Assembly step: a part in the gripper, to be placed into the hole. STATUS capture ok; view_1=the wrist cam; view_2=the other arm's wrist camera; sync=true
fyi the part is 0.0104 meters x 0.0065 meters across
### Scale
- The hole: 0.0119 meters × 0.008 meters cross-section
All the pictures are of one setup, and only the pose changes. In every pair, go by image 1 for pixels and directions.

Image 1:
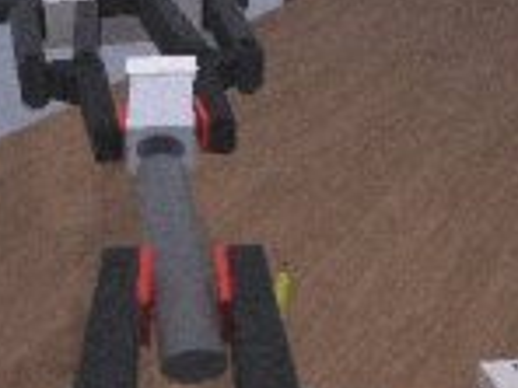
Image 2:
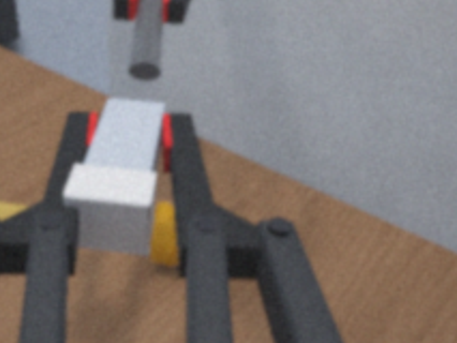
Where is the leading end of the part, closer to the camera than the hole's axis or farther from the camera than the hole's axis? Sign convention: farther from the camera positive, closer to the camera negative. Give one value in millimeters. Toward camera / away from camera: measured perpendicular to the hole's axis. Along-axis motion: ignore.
-4.9
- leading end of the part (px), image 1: (160, 168)
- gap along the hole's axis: 20.6 mm

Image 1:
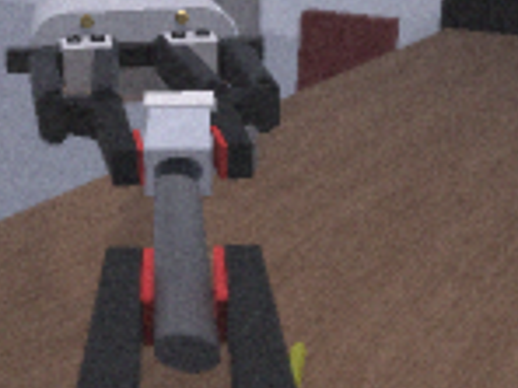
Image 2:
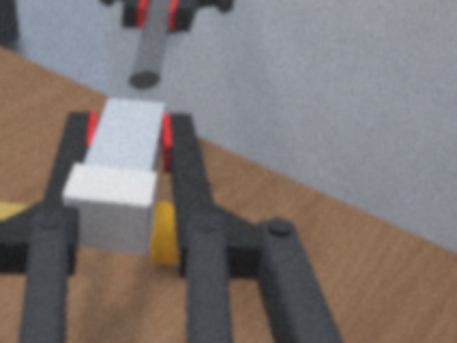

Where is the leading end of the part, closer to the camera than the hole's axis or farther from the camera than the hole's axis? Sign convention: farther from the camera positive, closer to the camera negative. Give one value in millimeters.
-2.9
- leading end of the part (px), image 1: (177, 188)
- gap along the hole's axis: 18.5 mm

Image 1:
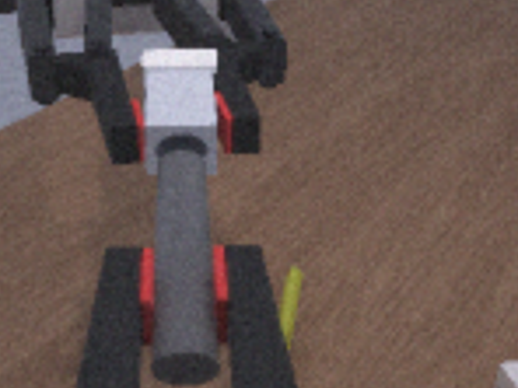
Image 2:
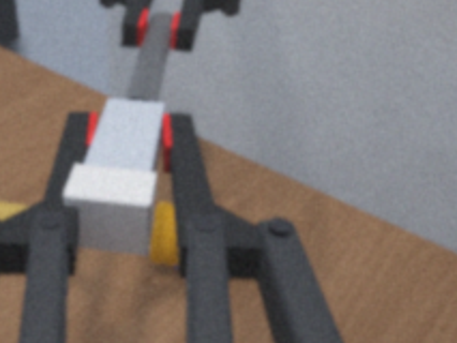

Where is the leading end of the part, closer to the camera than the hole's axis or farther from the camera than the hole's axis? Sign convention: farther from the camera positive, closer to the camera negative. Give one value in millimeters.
0.0
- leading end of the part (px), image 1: (181, 164)
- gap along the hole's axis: 6.9 mm
